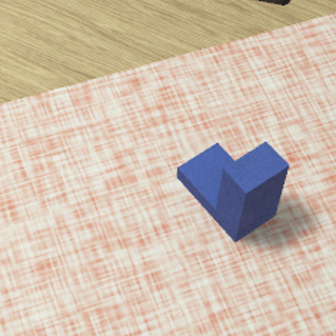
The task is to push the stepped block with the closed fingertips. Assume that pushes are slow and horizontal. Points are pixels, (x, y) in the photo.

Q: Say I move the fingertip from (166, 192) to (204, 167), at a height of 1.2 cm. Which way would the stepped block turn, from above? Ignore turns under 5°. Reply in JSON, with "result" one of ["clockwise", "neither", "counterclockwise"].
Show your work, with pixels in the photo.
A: In the photo, it goes mostly right.
The center of mass is at (240, 189). Projected to the push's height, it's at (238, 201).
The push's line passes above the center of mass.
Pushing right, above the center of mass, turns it clockwise.
Answer: {"result": "clockwise"}
